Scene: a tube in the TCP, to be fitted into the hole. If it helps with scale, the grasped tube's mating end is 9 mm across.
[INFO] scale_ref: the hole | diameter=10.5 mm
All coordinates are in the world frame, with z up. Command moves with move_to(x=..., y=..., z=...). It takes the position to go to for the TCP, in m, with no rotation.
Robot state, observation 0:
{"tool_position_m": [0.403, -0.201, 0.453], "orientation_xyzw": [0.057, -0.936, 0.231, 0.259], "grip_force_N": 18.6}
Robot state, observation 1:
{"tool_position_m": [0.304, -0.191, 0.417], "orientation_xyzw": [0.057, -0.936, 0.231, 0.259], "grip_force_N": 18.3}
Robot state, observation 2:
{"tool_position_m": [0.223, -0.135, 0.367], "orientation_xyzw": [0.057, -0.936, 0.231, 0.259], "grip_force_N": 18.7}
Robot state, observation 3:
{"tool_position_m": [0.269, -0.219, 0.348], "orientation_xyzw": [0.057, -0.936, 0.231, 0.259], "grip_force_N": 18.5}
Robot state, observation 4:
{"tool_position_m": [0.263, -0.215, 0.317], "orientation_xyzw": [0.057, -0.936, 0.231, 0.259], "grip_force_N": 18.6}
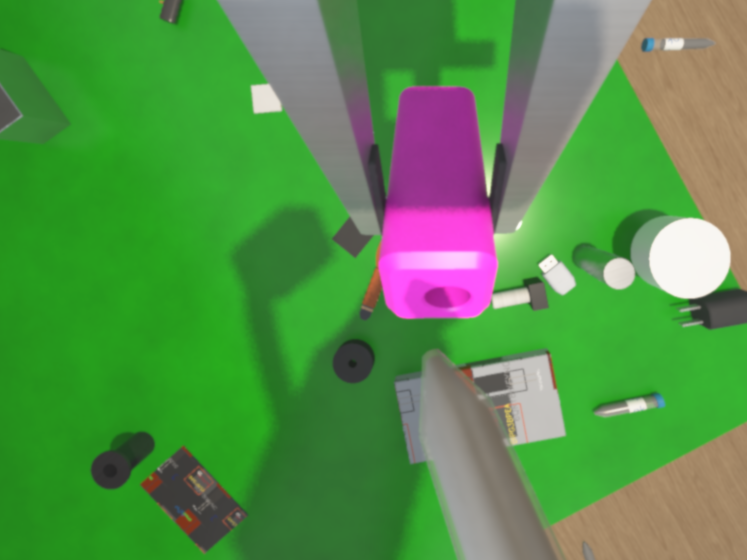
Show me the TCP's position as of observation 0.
[0.403, -0.201, 0.453]
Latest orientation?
[0.057, -0.936, 0.231, 0.259]
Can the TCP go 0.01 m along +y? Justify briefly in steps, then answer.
Now at [0.263, -0.215, 0.317]
Move by [0.000, 0.010, 0.000]
x: 0.263 + 0.000 = 0.263
y: -0.215 + 0.010 = -0.205
z: 0.317 + 0.000 = 0.317
=> move_to(x=0.263, y=-0.205, z=0.317)
